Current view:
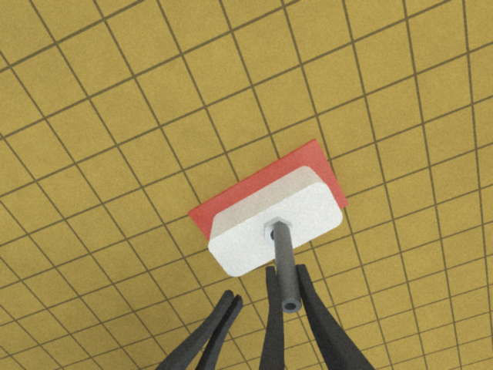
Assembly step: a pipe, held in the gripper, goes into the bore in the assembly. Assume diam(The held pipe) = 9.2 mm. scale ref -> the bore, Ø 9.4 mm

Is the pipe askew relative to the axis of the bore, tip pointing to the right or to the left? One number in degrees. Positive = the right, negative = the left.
7
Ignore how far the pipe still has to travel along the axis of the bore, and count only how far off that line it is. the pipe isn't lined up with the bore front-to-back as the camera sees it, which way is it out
forward, toward the camera
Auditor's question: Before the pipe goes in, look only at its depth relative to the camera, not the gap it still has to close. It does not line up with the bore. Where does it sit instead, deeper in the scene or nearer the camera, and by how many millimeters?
Nearer the camera, 3.0 mm
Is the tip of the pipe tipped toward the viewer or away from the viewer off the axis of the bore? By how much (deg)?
Toward, 8 degrees
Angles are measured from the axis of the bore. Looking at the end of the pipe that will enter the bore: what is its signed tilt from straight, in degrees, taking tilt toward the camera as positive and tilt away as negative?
8°
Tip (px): (281, 231)
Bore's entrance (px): (278, 234)
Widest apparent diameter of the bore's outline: 17 px
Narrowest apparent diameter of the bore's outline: 14 px
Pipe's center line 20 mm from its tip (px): (284, 258)
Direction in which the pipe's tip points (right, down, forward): [0.05, -0.50, 0.87]
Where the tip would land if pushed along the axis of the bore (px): (281, 229)
